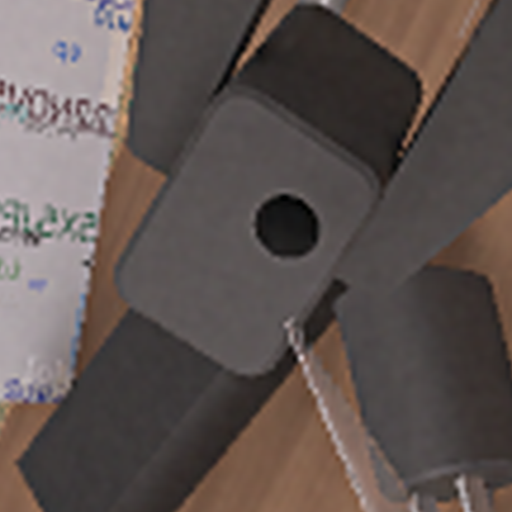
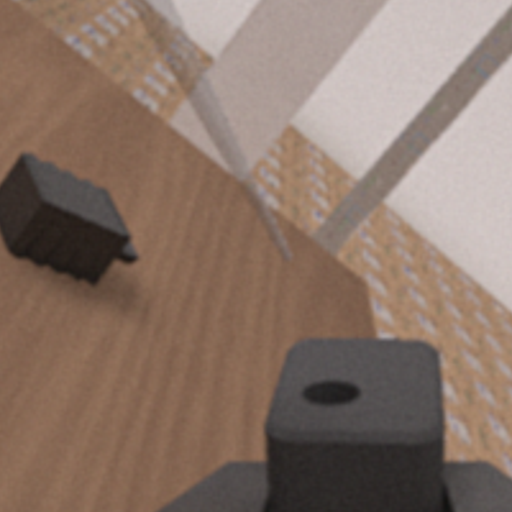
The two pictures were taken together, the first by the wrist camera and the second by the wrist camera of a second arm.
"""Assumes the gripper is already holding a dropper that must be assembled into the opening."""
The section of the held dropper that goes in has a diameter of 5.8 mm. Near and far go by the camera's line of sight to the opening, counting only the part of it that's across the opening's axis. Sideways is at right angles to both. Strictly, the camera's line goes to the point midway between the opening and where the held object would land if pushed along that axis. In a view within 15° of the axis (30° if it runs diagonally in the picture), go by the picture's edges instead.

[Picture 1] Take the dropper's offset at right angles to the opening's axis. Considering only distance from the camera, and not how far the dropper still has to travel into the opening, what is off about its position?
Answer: It is too far from the camera
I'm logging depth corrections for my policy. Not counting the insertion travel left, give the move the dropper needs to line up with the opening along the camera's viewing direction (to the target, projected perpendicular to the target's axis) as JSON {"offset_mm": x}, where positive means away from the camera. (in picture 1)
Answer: {"offset_mm": -3.7}
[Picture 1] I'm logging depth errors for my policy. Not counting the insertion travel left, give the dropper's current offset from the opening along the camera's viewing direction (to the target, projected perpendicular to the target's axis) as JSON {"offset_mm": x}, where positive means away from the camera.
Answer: {"offset_mm": 3.7}
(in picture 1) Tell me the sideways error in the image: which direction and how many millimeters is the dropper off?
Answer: Right, 5.1 mm
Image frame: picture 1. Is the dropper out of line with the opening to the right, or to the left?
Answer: right
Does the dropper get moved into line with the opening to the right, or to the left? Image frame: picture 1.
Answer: left
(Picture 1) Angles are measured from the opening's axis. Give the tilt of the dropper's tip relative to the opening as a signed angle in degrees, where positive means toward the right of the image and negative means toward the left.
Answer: -24.5°
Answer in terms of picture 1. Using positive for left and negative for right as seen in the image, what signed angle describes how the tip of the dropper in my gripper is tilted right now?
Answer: 24.5°
